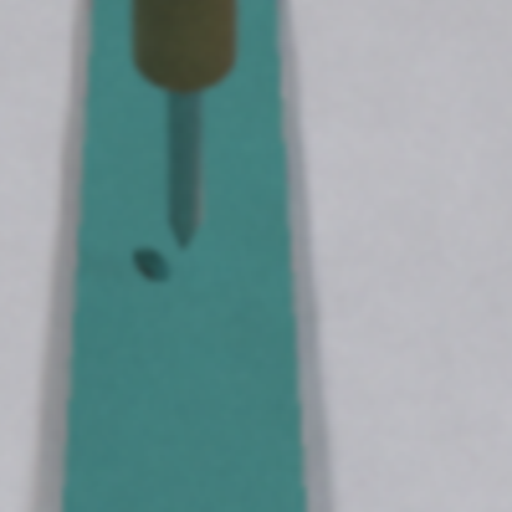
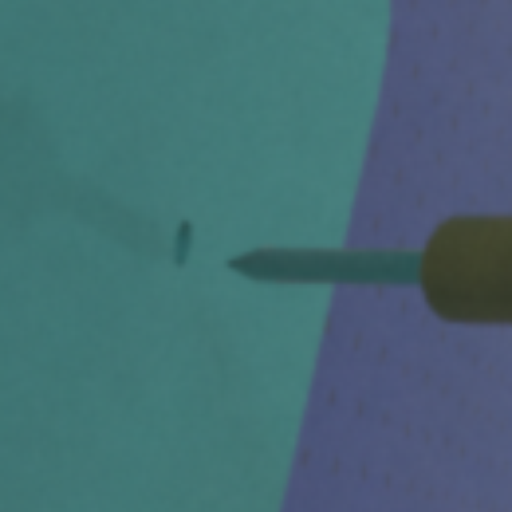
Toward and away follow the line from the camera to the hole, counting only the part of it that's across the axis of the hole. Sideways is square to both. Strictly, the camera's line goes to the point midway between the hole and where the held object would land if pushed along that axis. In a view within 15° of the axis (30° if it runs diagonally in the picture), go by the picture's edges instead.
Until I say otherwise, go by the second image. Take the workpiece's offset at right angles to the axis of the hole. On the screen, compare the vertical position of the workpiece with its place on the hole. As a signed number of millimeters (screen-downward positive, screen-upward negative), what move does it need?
-1 mm

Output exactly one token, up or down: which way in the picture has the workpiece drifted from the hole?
down

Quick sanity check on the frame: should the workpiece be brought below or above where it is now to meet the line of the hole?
Above

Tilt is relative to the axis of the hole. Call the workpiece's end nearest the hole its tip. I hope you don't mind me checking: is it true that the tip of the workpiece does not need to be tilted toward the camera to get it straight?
No

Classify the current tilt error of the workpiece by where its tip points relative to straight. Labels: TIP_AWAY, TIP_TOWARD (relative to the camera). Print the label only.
TIP_AWAY

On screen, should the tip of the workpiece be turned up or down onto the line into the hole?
up
